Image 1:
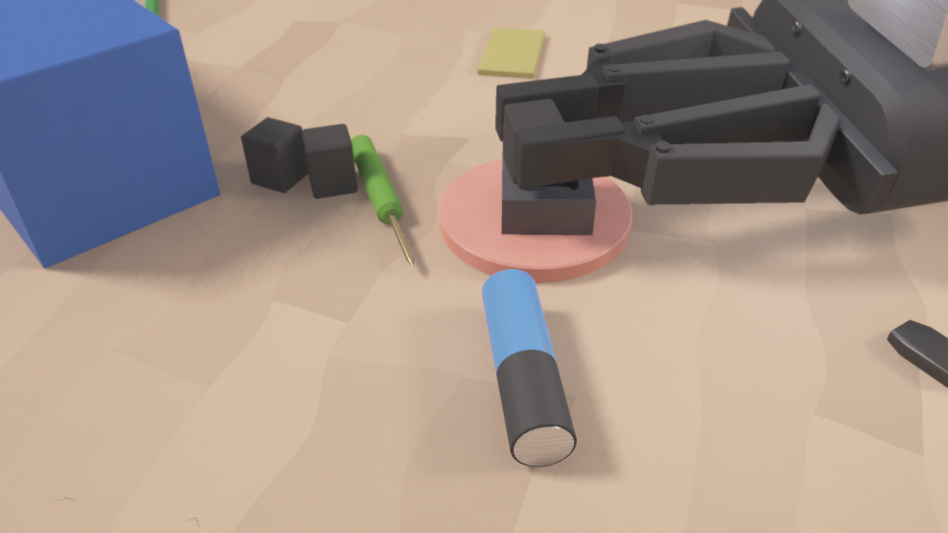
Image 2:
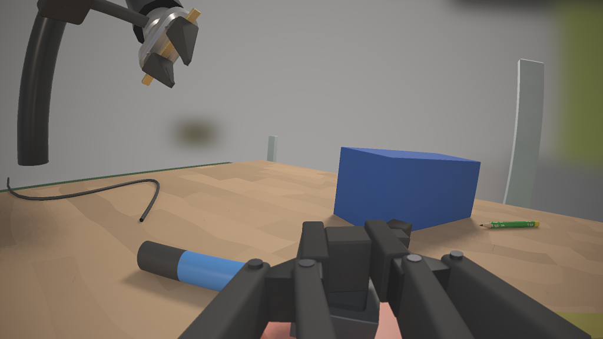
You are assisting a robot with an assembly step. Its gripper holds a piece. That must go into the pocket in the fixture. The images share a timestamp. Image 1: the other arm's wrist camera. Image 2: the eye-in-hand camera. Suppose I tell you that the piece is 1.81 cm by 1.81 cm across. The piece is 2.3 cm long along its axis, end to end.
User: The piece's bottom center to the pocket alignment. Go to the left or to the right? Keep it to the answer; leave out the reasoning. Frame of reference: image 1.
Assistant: right

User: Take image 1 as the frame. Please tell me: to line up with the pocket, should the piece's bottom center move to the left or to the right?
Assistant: right

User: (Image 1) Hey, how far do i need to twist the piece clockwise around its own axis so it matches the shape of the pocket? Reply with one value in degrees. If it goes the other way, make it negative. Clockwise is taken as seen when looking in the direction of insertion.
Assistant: 14

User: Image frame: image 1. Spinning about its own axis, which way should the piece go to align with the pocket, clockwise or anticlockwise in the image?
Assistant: It should go clockwise.

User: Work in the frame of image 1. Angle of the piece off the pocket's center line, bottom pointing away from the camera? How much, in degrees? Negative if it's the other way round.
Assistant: 6

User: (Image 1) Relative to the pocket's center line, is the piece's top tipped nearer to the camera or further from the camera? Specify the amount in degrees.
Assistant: nearer, 6°
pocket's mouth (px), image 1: (547, 173)
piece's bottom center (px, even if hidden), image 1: (531, 167)
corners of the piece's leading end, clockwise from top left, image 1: (504, 157), (546, 151), (559, 178), (515, 184)
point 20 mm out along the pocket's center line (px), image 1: (550, 125)
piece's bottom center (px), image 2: (344, 282)
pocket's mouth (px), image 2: (341, 293)
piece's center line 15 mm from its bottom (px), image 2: (346, 251)
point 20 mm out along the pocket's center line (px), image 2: (348, 252)
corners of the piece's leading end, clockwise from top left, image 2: (325, 273), (359, 272), (366, 290), (327, 292)
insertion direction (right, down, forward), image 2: [-0.09, 0.98, 0.16]
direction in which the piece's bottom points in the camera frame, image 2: [0.01, 0.99, 0.15]
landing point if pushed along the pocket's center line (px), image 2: (343, 286)
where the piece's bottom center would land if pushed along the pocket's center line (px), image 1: (531, 173)
